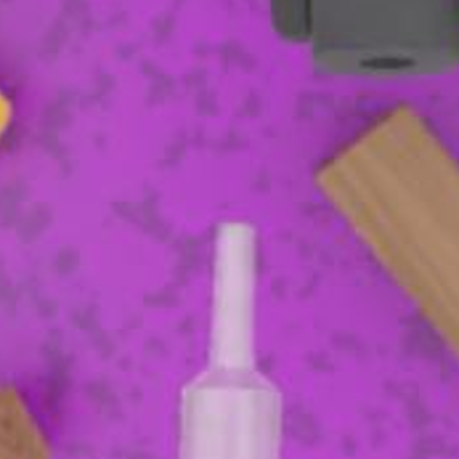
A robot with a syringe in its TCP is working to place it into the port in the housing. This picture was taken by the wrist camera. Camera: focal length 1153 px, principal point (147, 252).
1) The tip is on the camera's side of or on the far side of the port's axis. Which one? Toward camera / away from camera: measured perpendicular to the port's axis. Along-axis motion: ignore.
camera's side
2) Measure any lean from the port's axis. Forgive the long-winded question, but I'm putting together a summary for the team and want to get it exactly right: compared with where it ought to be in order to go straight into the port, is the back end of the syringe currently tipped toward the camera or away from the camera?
Toward
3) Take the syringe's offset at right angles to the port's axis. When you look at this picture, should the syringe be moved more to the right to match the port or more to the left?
right
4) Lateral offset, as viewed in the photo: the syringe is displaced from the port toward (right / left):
Left
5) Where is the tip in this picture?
(236, 227)
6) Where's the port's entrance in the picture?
(387, 63)
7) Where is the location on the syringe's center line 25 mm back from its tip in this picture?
(230, 413)
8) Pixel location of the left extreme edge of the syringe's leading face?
(218, 226)
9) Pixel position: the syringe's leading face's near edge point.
(235, 223)
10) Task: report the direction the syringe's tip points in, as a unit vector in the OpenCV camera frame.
[0.04, -0.99, 0.16]
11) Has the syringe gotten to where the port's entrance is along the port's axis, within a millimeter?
no
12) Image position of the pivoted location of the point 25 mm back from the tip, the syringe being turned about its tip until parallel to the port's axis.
(231, 412)
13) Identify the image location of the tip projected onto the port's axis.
(384, 231)
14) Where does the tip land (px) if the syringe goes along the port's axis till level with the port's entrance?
(240, 57)
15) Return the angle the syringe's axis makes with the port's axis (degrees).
7 deg
